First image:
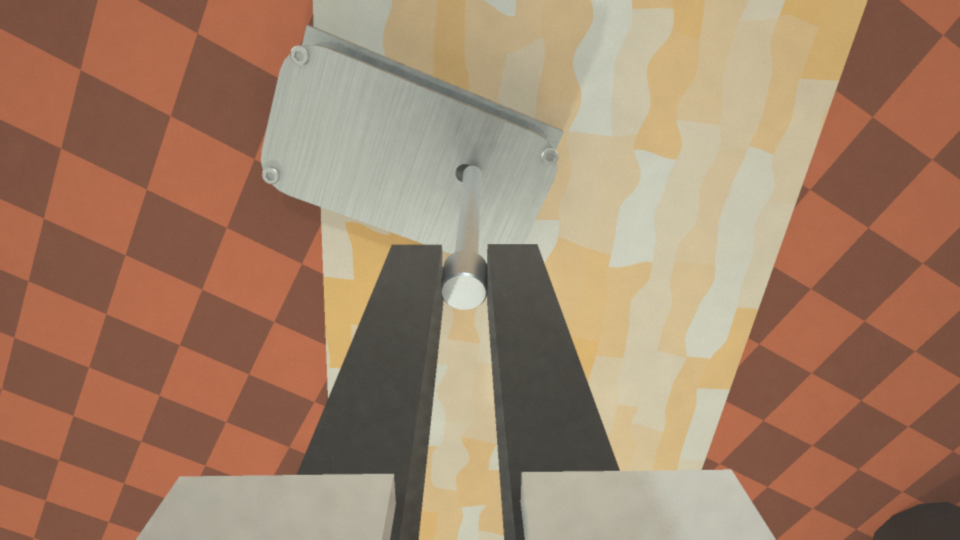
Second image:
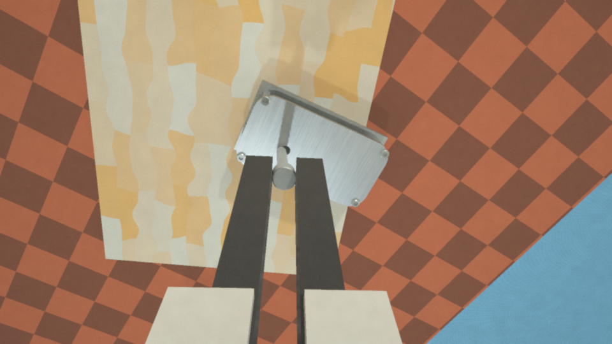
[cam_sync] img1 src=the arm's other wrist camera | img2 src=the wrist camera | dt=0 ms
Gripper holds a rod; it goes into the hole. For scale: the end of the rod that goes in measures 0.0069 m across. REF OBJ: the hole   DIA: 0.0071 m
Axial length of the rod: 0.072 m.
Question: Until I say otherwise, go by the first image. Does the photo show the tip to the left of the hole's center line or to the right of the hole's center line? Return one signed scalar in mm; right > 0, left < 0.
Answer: 2.9
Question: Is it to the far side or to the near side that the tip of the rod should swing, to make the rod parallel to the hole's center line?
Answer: far side
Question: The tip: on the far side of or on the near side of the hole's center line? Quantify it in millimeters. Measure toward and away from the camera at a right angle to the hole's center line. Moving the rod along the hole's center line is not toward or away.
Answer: 0.4 mm to the near side
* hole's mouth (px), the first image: [464, 173]
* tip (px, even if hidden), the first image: [472, 173]
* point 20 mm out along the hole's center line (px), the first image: [463, 189]
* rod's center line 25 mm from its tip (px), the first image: [470, 206]
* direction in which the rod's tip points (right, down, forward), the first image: [0.02, -0.58, 0.81]
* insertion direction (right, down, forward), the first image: [-0.01, -0.43, 0.90]
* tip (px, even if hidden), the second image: [281, 151]
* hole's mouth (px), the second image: [285, 150]
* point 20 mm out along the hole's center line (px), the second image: [285, 161]
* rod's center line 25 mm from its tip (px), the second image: [282, 159]
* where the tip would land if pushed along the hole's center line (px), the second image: [281, 150]
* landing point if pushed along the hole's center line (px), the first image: [472, 172]
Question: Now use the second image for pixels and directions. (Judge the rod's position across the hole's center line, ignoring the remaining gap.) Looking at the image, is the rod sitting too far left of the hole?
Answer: Yes
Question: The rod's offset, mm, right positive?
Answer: -2.9 mm
